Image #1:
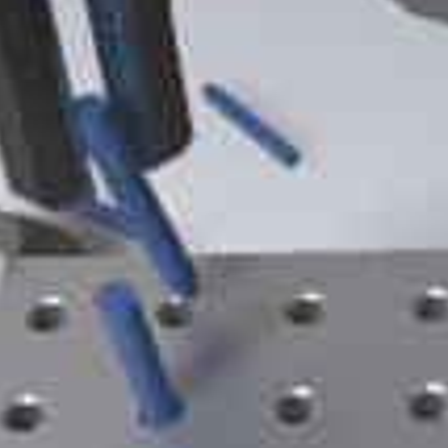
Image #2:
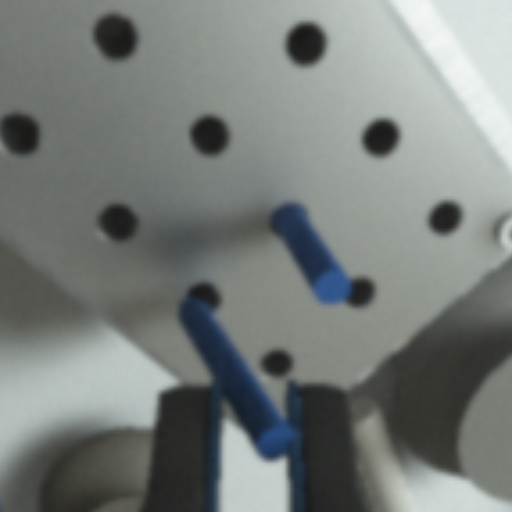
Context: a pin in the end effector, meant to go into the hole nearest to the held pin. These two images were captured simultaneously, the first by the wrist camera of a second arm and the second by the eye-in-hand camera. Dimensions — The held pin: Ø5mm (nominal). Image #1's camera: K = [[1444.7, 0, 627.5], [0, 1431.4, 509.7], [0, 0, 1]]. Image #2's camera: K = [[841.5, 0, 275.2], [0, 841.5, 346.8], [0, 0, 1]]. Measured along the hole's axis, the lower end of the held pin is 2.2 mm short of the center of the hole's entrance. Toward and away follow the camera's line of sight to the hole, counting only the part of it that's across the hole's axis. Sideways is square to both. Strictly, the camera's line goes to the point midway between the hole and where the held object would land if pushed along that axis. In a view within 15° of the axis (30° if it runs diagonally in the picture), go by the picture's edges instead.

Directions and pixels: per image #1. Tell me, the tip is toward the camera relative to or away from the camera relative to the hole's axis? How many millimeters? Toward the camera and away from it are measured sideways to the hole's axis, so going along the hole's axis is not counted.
1 mm away

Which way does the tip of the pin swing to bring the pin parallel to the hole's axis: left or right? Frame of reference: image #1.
Left

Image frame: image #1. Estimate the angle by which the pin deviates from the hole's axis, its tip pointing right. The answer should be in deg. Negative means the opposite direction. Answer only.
7

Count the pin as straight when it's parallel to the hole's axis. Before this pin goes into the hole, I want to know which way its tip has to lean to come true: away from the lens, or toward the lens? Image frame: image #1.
Toward the lens
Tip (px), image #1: (188,292)
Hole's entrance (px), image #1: (177,312)
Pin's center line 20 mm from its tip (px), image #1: (136,198)
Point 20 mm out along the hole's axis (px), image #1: (141,208)
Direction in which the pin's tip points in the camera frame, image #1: [0.07, 0.48, 0.87]
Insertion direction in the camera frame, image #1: [-0.02, 0.57, 0.82]
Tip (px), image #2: (188,306)
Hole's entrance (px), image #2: (202,299)
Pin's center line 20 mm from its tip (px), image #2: (231,374)
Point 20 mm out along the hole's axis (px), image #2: (226,367)
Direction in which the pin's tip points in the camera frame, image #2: [-0.37, -0.49, 0.79]
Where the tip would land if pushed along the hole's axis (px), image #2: (186,299)
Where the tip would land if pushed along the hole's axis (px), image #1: (192,303)

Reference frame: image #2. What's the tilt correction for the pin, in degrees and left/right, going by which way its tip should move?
8° right
